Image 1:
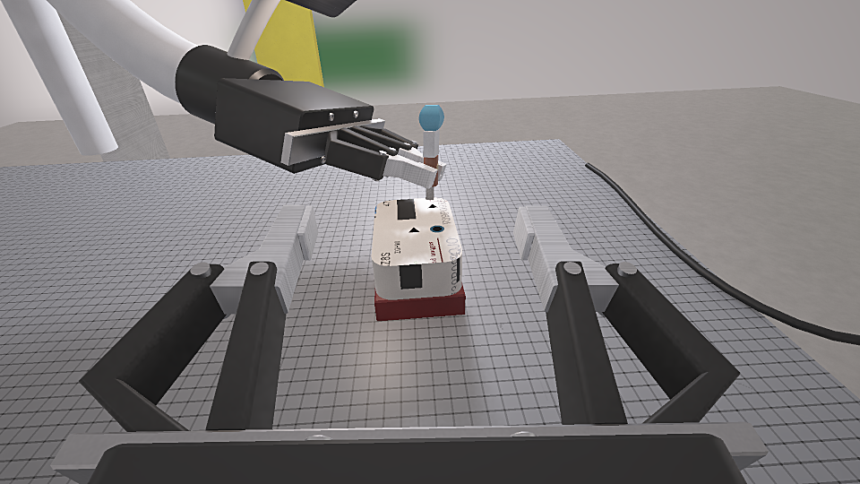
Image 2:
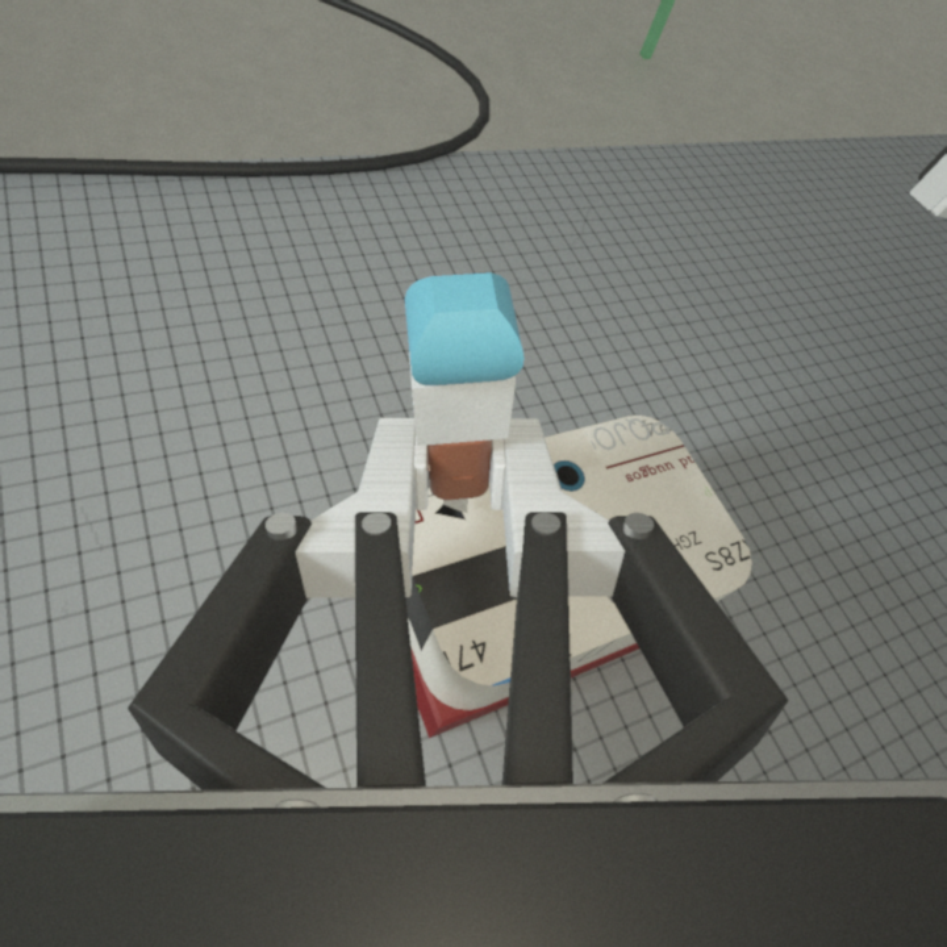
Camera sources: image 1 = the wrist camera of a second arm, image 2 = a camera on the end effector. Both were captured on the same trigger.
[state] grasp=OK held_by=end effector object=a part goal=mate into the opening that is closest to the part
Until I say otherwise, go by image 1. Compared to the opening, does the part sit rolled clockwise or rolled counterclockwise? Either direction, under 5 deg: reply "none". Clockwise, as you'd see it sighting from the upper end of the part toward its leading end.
Clockwise

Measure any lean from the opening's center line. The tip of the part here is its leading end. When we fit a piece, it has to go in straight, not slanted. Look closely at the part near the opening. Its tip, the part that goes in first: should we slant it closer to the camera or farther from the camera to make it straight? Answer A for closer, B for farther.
B

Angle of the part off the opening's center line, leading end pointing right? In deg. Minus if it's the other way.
-3
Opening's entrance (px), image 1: [432, 206]
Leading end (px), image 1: [430, 199]
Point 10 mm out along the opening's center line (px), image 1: [432, 193]
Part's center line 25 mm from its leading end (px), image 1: [430, 163]
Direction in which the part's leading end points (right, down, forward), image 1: [-0.01, 0.93, 0.36]
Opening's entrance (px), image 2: [451, 508]
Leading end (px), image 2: [458, 503]
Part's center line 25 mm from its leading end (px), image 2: [459, 441]
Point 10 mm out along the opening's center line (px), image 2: [459, 487]
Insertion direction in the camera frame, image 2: [-0.22, 0.51, 0.83]
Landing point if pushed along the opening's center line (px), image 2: [453, 514]
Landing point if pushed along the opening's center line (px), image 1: [430, 206]

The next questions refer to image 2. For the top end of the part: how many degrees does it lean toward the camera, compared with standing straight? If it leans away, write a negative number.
+4°
